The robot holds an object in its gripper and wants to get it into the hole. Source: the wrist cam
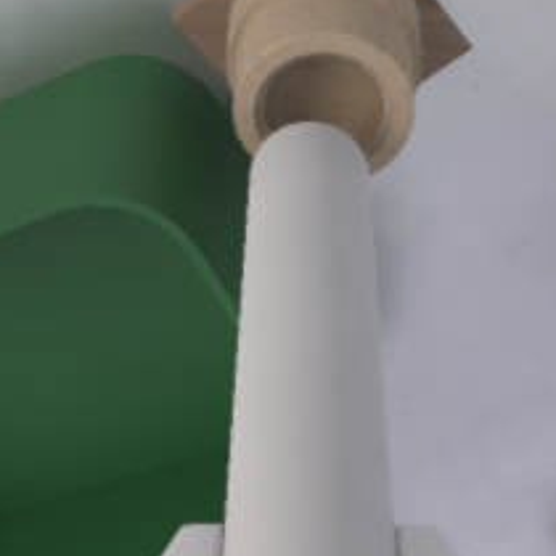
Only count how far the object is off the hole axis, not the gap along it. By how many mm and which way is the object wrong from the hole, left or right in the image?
2.7 mm left

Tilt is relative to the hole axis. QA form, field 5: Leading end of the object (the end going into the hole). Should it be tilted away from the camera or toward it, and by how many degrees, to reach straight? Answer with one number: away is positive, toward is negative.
-13°

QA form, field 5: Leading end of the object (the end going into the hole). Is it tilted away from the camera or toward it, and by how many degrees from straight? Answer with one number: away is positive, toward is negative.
13°

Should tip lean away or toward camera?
toward

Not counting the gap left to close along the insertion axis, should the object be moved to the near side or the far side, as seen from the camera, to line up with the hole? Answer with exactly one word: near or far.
near
